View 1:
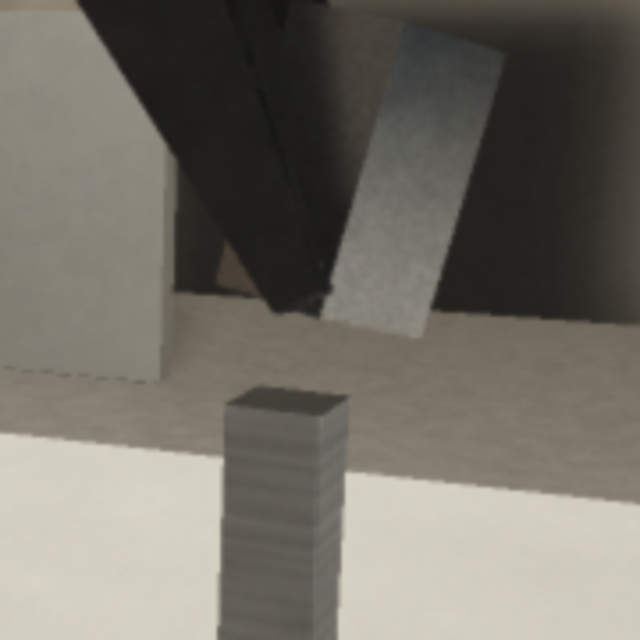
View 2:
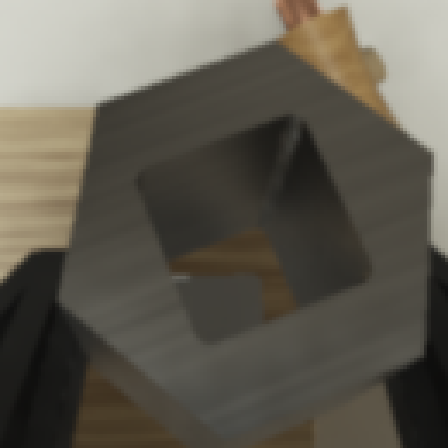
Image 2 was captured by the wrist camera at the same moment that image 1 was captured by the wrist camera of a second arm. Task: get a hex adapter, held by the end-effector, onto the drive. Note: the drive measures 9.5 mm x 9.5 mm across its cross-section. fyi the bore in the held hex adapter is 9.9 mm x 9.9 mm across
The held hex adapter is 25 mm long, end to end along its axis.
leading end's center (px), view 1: (315, 304)
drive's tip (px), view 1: (288, 400)
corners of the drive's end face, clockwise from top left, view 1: (222, 404), (257, 385), (351, 396), (321, 416)
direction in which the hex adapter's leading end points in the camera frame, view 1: [-0.25, 0.95, 0.20]
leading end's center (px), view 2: (227, 309)
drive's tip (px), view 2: (207, 334)
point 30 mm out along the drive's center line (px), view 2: (286, 364)
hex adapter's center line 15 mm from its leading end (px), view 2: (240, 266)
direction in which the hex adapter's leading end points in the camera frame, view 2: [-0.03, 0.42, 0.91]
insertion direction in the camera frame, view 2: [-0.14, 0.22, 0.96]
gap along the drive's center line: 9 mm
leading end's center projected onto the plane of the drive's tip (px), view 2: (209, 306)
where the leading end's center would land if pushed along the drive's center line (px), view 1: (310, 403)
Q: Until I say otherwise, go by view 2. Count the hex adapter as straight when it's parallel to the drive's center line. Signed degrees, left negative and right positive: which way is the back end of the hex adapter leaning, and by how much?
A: -6.1°
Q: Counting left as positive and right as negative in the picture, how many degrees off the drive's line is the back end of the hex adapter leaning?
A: 6.1°
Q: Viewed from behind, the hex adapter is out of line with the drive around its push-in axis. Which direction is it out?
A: Counterclockwise
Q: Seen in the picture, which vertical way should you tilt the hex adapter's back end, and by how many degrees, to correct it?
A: Down, 11.7°
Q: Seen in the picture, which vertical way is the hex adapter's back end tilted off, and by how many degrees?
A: Up, 11.7°
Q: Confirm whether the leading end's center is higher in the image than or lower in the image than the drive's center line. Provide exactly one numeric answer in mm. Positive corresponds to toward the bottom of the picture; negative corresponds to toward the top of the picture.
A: -2
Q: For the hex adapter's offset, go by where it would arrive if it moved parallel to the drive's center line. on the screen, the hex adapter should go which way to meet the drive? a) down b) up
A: a
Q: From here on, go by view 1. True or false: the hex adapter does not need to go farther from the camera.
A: False
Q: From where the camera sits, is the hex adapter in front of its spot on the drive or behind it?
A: in front
